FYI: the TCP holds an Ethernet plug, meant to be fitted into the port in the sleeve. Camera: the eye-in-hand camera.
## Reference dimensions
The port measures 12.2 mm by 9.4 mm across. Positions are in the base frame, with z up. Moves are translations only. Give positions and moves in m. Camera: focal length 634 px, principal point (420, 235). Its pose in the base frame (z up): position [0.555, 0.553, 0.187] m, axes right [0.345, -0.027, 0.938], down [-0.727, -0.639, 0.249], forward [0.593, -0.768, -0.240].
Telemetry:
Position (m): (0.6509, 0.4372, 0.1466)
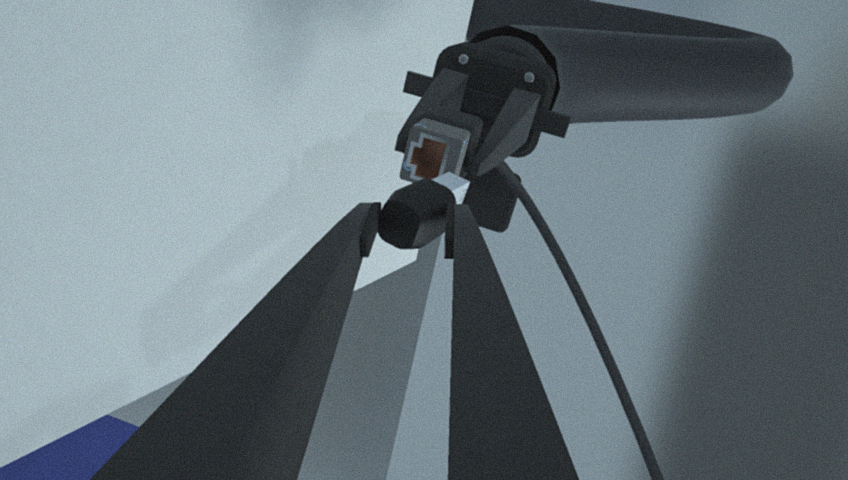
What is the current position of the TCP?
(0.6509, 0.4372, 0.1466)

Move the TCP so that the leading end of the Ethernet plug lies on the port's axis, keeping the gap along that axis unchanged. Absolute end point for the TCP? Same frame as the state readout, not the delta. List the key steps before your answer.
Now at (0.6509, 0.4372, 0.1466)
Move by (0.0015, 0.0046, -0.0103)
x: 0.6509 + 0.0015 = 0.6524
y: 0.4372 + 0.0046 = 0.4418
z: 0.1466 - 0.0103 = 0.1363
Answer: (0.6524, 0.4418, 0.1363)
